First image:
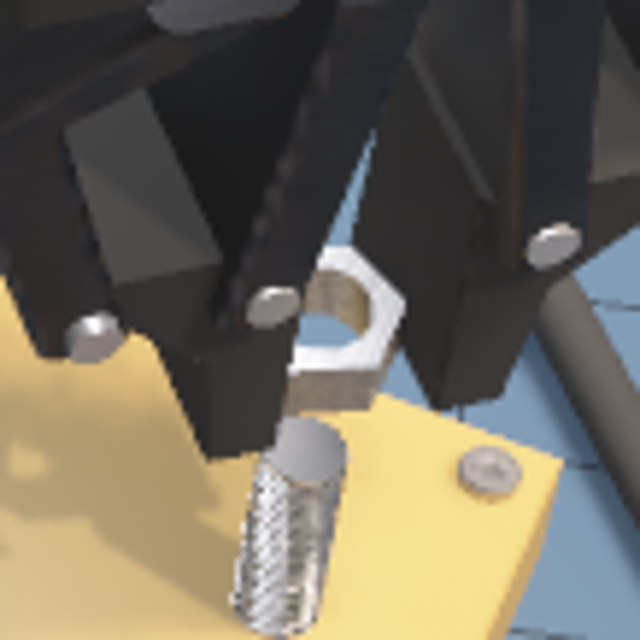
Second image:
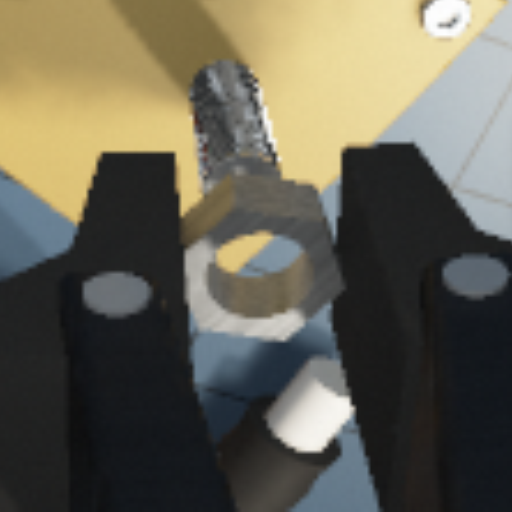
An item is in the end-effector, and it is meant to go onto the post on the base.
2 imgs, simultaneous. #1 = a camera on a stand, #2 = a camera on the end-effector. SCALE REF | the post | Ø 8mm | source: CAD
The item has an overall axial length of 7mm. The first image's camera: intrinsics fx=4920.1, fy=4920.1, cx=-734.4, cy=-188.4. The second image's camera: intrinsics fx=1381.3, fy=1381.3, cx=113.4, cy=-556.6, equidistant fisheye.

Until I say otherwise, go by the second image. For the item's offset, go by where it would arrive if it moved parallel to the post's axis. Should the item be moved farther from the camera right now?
Yes
